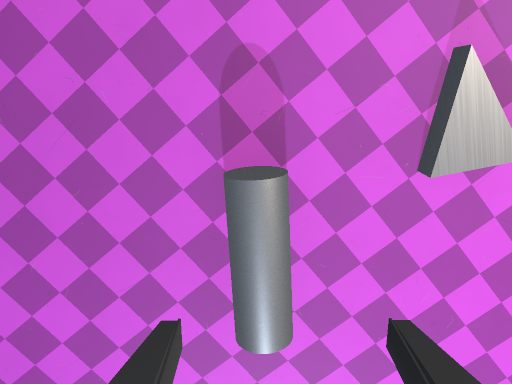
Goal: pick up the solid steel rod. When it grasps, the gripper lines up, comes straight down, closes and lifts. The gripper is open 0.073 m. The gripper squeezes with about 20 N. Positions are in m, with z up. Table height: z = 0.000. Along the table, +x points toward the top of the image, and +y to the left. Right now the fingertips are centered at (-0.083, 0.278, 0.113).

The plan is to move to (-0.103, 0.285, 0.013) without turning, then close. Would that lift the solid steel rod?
Yes.

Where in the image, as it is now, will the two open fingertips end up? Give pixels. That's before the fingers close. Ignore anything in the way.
(202, 261) and (321, 261)

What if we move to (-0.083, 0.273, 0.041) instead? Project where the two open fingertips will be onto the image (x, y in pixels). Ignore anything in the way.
(215, 250) and (353, 250)

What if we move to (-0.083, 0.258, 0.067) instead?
(241, 273) and (398, 272)

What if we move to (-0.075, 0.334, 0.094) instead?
(48, 286) and (232, 285)

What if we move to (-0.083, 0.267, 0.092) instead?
(219, 301) and (399, 301)
